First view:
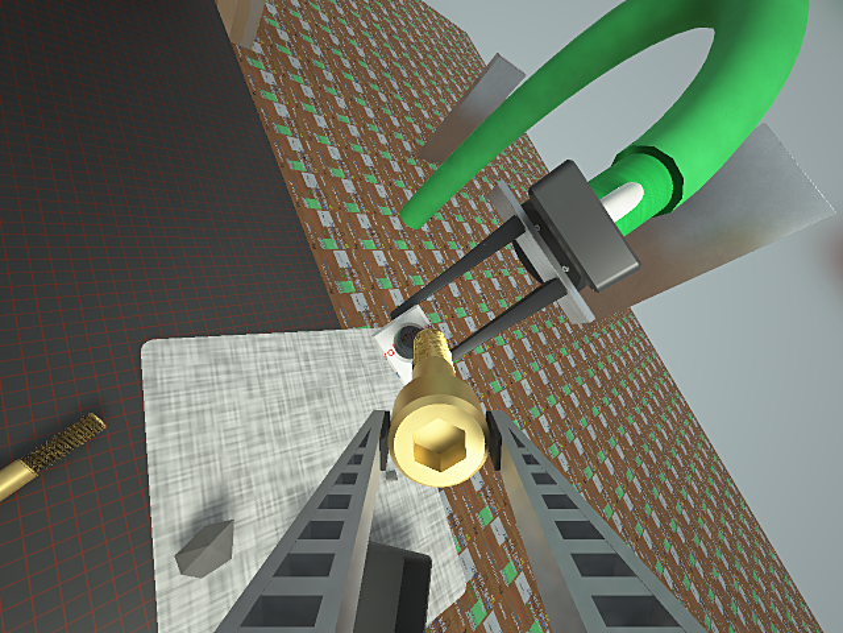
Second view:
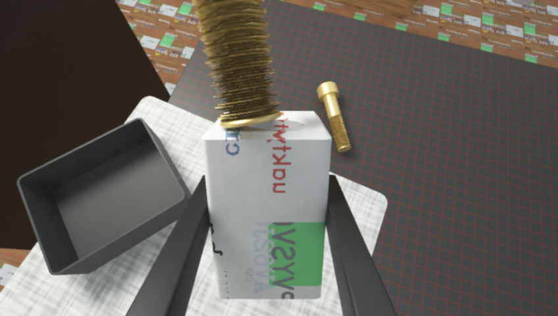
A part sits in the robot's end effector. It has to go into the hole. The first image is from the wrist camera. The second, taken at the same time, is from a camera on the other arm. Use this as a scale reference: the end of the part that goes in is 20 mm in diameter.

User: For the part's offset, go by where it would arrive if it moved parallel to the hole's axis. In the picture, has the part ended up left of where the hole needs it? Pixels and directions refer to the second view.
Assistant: Yes
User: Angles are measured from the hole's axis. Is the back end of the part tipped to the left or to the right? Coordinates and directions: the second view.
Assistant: left
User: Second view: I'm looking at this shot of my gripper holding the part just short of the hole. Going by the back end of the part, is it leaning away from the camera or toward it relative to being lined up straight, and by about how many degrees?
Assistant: Away from the camera, 6°
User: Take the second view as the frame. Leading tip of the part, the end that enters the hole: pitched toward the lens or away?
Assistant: Toward the lens
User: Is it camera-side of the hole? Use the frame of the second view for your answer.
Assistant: Yes.
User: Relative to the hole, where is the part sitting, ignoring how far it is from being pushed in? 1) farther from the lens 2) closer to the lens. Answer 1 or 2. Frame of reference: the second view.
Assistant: 2
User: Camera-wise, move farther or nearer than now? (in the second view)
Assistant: Farther
